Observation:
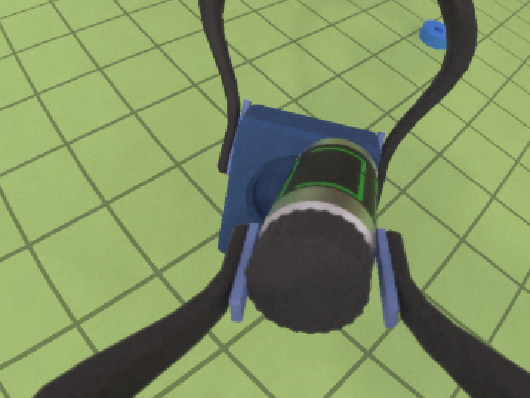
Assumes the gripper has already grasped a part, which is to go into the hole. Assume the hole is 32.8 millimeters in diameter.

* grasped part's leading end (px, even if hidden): [335, 176]
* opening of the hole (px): [297, 203]
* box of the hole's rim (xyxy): [251, 161, 344, 241]
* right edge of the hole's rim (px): [344, 208]
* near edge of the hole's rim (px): [302, 161]
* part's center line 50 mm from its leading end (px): [314, 258]
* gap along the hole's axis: 2 mm
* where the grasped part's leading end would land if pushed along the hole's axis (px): [335, 172]
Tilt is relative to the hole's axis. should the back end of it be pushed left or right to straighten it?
right
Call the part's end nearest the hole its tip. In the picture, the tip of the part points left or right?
right
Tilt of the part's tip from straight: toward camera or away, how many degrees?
Away, 4°
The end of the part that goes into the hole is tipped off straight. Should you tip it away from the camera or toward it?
toward
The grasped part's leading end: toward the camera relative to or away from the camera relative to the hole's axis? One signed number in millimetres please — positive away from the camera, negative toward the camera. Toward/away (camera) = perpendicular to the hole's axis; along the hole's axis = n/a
-14
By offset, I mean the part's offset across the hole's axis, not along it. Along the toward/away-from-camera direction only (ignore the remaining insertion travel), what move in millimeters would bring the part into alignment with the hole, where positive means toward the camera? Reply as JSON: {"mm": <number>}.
{"mm": -14}
